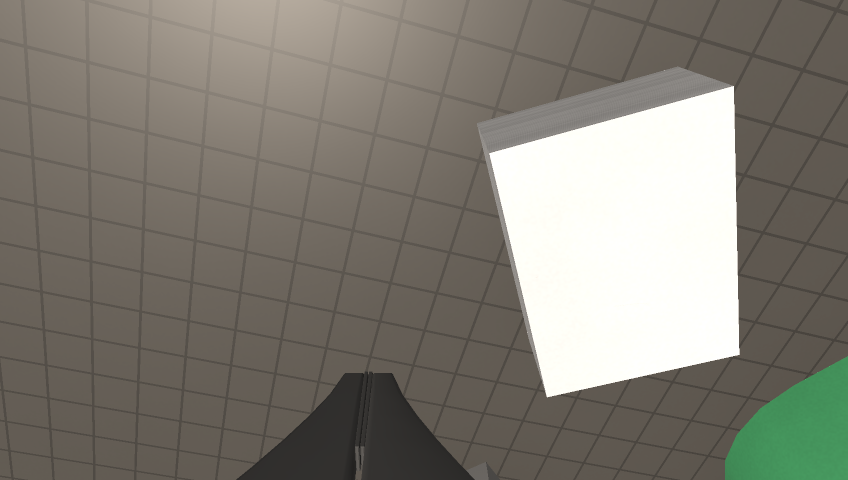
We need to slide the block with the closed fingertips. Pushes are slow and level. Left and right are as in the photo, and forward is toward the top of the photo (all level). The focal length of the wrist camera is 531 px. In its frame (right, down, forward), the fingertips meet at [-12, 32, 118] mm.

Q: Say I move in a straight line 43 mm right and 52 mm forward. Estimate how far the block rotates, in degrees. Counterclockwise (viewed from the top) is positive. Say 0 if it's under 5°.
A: -40
